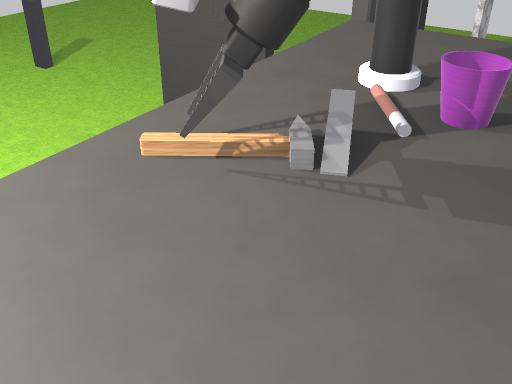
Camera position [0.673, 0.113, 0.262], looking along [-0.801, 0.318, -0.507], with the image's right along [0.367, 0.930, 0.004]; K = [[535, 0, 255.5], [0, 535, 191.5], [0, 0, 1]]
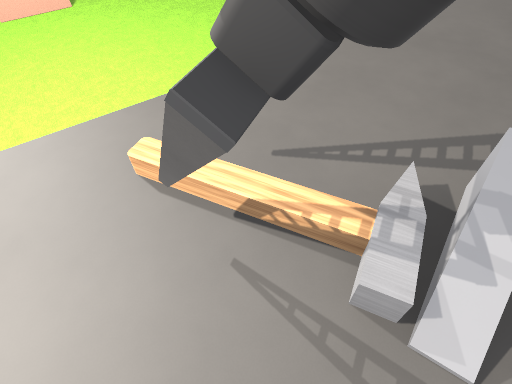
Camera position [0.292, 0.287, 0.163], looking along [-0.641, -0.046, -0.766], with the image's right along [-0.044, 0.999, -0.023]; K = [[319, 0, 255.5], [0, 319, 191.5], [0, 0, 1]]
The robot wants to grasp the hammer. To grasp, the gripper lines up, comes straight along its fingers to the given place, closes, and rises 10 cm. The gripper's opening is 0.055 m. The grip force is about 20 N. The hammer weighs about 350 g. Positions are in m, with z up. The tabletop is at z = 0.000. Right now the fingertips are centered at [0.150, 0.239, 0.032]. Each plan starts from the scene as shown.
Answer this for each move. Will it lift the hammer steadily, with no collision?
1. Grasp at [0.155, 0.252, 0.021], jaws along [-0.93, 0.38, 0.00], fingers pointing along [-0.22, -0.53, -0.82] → No
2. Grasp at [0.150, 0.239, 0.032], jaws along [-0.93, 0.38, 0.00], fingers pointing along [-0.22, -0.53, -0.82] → No
